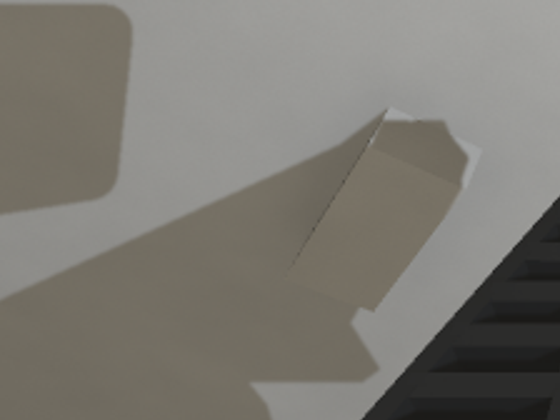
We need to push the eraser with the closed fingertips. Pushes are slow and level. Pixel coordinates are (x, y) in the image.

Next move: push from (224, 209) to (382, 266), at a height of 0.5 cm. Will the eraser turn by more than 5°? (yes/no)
yes
